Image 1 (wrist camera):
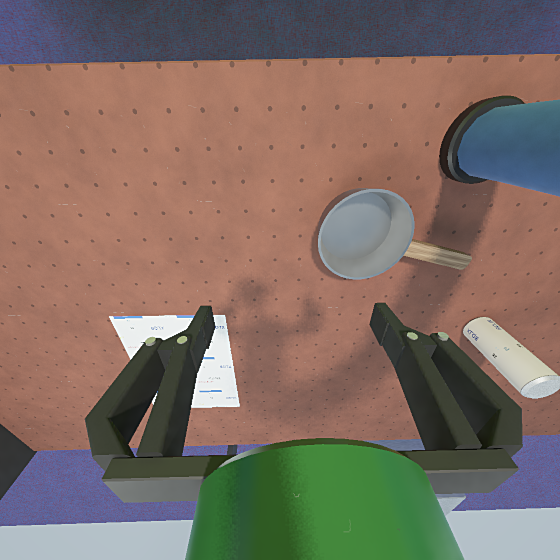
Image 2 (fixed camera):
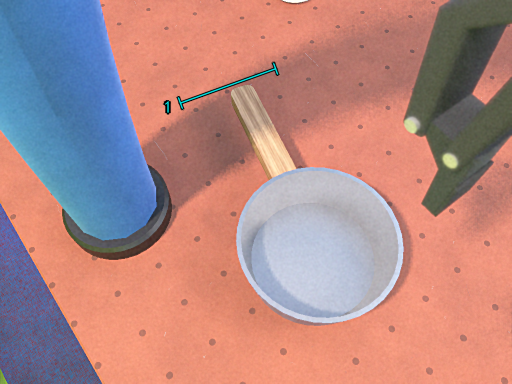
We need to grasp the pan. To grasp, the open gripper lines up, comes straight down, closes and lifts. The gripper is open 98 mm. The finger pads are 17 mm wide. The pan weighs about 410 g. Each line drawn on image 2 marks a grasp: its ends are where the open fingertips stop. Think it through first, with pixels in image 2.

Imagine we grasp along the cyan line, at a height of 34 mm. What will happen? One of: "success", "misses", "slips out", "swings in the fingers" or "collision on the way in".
Open fingertips: [180, 103] and [275, 68]
Way in: clear.
Between the pads: nothing. They close 4 mm to the side of it.
Answer: misses
